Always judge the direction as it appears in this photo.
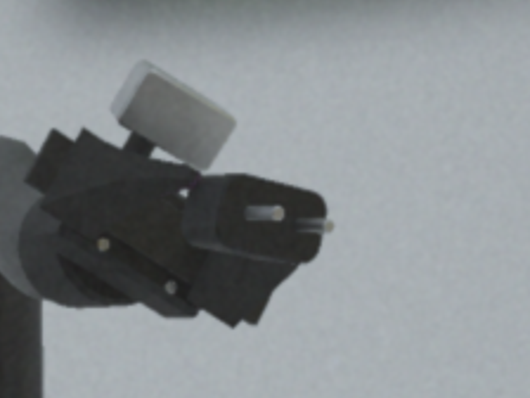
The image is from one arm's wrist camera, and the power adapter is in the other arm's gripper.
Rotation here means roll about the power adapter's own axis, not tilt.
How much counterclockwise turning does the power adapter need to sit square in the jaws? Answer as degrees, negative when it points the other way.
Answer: -19

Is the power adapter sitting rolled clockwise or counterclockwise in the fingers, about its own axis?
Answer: Counterclockwise

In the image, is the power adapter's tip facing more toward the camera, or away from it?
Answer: Toward
